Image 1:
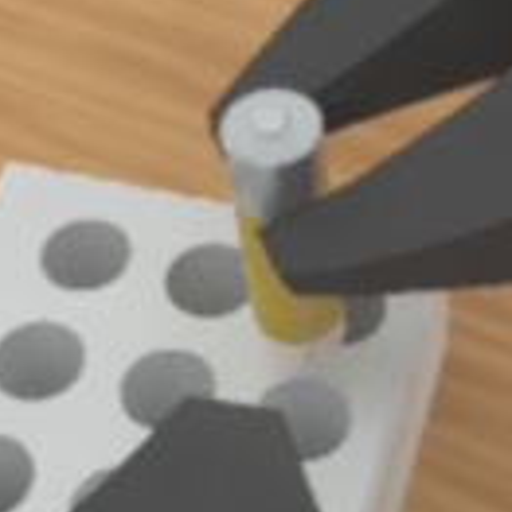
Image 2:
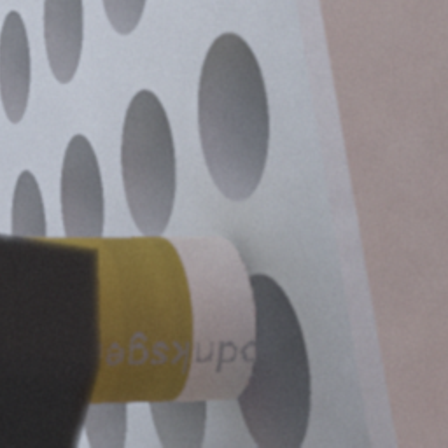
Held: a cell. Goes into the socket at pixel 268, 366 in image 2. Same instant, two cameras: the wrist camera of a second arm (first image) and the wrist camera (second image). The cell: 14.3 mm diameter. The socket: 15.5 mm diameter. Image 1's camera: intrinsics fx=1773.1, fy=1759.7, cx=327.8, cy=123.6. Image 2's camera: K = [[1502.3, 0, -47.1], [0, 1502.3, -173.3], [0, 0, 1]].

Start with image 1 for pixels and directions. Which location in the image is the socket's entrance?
x=339, y=306
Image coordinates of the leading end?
x=300, y=330
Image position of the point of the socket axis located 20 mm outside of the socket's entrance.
x=336, y=230
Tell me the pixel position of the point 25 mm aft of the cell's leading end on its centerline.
x=287, y=235
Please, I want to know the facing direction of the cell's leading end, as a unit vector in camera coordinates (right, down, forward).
[0.07, 0.66, 0.75]
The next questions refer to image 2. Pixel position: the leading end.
x=226, y=317
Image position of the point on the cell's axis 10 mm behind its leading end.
x=123, y=318
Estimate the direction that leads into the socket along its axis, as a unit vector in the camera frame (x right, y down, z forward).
[0.97, 0.03, 0.25]
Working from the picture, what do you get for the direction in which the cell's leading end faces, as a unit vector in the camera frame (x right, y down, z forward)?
[0.97, 0.06, 0.23]
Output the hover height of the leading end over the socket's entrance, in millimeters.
0.4
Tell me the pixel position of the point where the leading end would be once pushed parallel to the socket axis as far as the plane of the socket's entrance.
x=230, y=316
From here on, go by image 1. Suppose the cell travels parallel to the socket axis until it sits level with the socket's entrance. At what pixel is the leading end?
x=300, y=331
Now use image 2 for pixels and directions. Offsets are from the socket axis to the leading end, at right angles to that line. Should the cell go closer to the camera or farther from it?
Closer
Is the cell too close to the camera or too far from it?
Too far
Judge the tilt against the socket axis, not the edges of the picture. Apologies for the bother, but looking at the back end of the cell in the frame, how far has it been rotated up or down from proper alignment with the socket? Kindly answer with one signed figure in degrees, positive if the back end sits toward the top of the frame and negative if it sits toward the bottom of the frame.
+2.1°
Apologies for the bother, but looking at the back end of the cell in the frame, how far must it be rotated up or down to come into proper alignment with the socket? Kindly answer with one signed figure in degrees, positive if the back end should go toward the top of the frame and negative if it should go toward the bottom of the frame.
-2.1°
